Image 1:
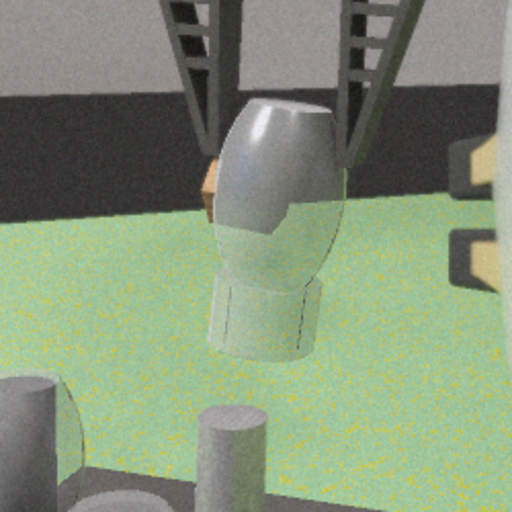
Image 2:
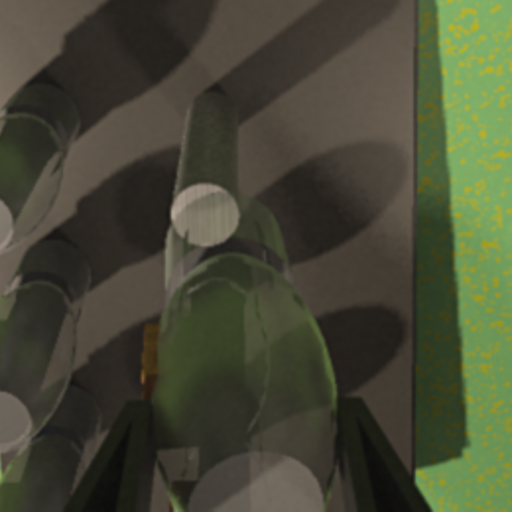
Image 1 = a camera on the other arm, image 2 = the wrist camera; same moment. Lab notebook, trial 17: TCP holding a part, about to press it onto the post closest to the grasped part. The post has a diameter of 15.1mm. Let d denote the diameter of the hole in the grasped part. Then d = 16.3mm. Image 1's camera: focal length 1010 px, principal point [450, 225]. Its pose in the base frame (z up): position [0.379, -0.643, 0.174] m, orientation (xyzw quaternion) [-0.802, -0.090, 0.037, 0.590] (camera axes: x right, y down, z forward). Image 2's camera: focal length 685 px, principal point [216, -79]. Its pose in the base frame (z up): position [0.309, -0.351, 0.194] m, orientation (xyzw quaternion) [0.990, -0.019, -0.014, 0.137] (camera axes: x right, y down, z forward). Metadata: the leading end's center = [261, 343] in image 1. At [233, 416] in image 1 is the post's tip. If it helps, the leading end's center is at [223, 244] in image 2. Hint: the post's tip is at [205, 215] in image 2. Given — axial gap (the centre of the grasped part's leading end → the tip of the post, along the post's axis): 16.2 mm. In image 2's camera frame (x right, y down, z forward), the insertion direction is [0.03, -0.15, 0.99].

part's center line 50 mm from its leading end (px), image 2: [253, 488]
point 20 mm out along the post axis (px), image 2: [200, 274]
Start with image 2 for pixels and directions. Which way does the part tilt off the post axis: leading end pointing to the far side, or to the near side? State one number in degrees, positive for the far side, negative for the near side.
0
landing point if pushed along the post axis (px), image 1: [259, 413]
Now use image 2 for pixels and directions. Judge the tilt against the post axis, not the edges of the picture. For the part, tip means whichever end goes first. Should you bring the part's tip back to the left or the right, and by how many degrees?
The right, 5°
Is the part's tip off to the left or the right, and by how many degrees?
The left, 5°
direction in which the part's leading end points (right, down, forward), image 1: [-0.16, 0.97, 0.20]
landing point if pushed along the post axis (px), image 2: [225, 199]
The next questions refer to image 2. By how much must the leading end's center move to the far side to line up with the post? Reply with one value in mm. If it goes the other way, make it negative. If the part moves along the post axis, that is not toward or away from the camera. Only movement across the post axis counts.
4.1
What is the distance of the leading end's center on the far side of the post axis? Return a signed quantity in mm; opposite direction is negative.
-4.1
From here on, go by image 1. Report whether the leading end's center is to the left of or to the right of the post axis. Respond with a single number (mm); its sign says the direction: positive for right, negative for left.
5.6
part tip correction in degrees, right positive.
5
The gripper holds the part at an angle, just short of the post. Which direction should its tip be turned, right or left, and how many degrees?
Right, 5 degrees
